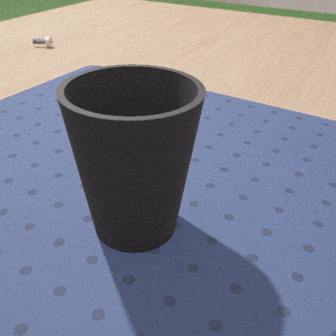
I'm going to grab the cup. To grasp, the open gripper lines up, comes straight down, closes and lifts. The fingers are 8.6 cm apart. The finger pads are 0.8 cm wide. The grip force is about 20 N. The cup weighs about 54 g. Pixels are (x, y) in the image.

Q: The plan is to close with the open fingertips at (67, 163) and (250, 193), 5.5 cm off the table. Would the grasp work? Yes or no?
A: No
